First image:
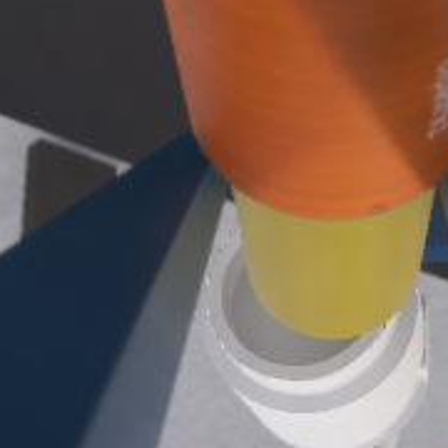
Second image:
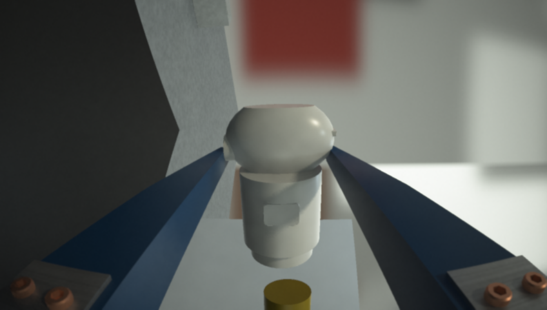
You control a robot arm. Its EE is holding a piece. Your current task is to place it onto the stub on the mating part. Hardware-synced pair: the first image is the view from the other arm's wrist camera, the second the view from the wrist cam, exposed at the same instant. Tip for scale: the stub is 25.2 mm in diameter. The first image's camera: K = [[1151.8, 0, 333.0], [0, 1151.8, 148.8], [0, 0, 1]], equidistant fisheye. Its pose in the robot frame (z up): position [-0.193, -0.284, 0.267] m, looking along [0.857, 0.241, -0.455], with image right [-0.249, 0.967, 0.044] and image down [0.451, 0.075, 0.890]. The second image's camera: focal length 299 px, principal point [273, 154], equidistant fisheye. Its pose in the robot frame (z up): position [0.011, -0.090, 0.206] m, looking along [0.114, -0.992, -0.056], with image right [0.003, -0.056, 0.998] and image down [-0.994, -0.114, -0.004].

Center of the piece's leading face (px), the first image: [299, 289]
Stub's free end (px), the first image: [333, 256]
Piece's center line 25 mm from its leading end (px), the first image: [322, 334]
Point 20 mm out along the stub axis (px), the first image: [333, 302]
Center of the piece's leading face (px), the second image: [281, 250]
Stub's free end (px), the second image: [287, 291]
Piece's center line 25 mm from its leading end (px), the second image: [281, 207]
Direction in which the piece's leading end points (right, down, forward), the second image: [0.02, 0.96, 0.27]
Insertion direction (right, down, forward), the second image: [0.01, 0.99, 0.14]
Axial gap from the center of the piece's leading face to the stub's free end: 21.8 mm
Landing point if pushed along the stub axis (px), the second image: [281, 285]
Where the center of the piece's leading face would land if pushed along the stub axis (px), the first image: [295, 237]
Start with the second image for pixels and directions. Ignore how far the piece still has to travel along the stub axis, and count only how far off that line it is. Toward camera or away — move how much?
5.5 mm toward the camera.
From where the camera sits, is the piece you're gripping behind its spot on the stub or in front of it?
Behind
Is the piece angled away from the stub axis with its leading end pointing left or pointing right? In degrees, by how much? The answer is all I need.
Right, 0.5°
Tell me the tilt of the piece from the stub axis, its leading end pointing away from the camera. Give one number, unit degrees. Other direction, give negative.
8.1
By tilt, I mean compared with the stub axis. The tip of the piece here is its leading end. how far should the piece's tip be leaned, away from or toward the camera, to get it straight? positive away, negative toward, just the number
-8.1°
